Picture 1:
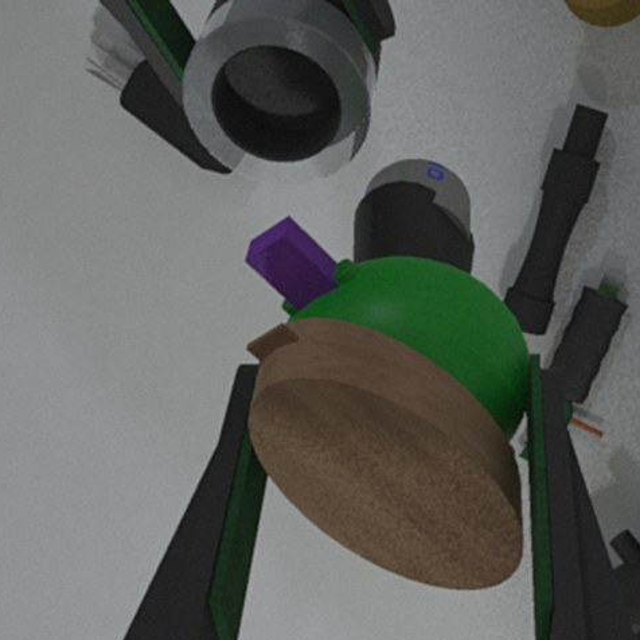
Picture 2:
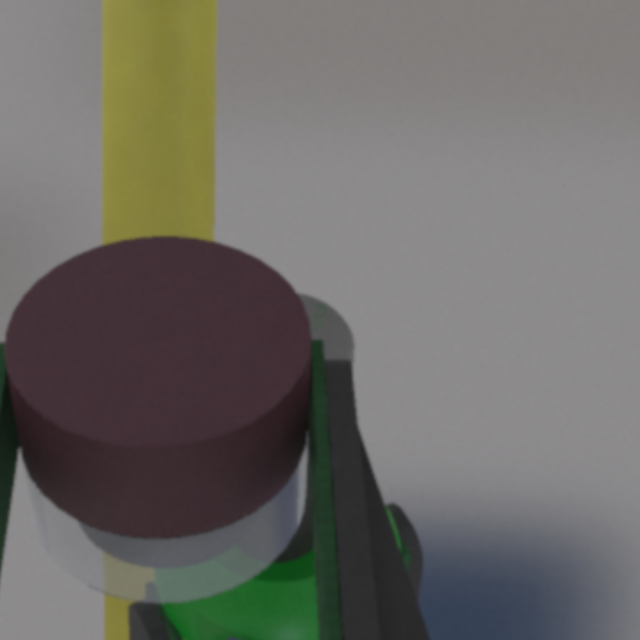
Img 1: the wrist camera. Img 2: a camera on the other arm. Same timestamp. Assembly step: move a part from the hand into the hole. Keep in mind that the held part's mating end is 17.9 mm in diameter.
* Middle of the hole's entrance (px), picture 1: (277, 106)
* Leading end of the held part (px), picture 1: (417, 202)
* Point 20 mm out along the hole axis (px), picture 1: (257, 172)
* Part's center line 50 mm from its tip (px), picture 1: (400, 407)
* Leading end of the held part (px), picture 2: (281, 338)
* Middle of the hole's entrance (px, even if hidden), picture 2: (168, 491)
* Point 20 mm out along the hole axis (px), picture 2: (175, 601)
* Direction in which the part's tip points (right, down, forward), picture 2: [0.02, -0.74, -0.67]
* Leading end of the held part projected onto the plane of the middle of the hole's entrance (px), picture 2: (281, 333)
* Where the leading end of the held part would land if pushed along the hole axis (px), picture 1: (417, 200)
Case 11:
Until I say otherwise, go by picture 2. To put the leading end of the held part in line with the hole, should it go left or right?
Left
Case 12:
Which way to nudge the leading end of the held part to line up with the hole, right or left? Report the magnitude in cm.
Left, 1.33 cm
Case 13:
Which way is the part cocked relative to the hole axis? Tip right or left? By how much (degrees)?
0 deg
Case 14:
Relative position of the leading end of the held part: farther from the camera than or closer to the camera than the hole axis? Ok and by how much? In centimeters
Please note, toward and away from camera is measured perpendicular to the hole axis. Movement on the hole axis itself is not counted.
Farther, 2.45 cm
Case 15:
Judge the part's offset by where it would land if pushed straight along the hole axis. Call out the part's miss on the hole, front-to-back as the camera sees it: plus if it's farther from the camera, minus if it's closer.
+24.5 mm
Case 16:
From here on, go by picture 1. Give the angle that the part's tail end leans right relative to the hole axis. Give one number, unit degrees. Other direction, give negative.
0
